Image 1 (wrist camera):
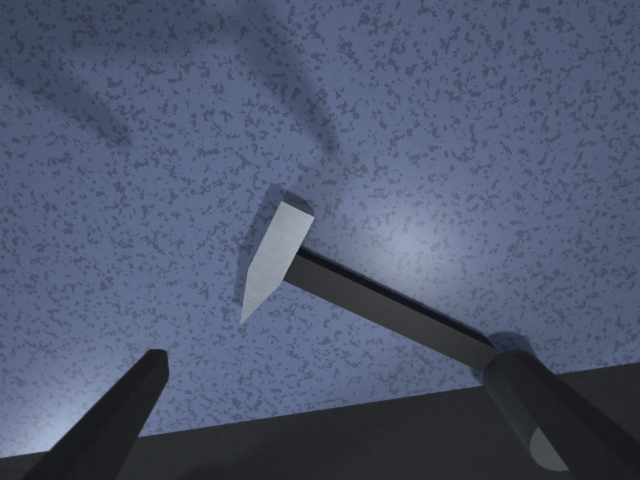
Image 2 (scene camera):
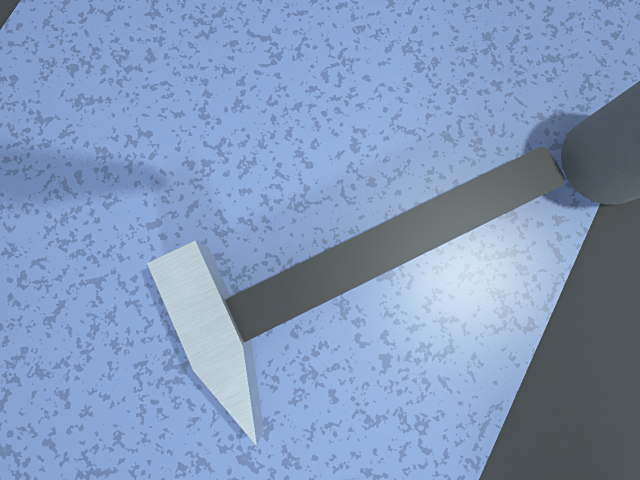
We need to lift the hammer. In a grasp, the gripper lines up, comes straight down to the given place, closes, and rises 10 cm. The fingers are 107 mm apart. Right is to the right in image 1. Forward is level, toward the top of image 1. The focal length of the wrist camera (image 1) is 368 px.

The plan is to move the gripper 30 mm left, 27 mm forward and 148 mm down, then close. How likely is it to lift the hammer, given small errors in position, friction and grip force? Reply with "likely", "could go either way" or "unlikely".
unlikely
